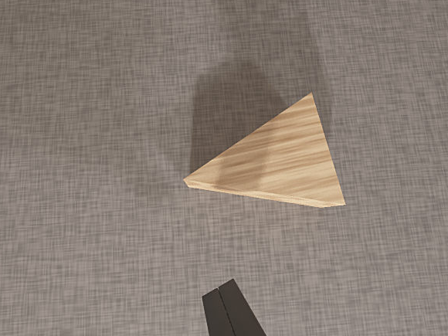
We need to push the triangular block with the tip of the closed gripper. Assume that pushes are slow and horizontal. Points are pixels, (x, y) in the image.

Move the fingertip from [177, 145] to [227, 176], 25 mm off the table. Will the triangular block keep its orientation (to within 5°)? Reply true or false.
false
